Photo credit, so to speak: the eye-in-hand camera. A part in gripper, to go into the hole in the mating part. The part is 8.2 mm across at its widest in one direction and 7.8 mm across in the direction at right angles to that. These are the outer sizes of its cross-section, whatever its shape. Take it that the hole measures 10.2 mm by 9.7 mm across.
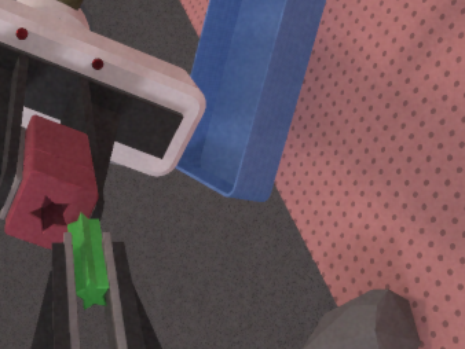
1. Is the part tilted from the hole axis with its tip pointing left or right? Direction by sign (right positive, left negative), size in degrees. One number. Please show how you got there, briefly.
Tip at [84, 225]
30 mm back along its center line: [92, 291]
If it were straight, that would be at [92, 291]
The difference has a component of 0.0 px left
At about 4.65 px/mm, that's 0.0 / 4.65 = 0.0 mm
Its rear end leans asin(0.0 / 30) = 0° that way
Answer: 0
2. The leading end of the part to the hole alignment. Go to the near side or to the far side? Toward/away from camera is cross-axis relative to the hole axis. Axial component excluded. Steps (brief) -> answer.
Tip at [84, 225], hole at [51, 214]
Gap along the axis ≈ 0.5 mm
Pushed straight in, it lands at [83, 224]
Its miss has a component of 12.7 px to the far side
Scale that way ≈ 3.48 px/mm
Offset = 12.7 / 3.48 = 3.6 mm
Answer: Near side
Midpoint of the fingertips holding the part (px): [86, 252]
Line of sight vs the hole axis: 27°
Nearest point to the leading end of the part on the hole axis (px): [51, 215]
